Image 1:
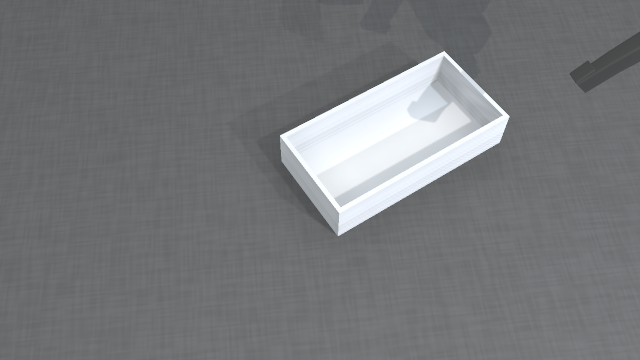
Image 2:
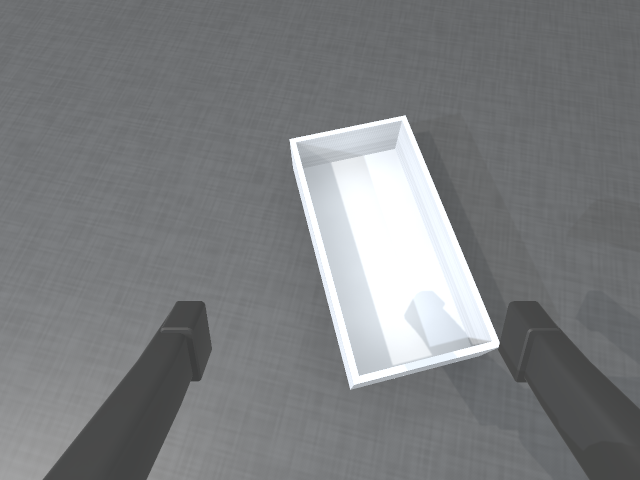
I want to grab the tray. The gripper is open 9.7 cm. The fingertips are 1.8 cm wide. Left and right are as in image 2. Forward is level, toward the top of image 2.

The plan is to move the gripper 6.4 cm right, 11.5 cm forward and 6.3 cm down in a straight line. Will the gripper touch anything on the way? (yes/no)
no
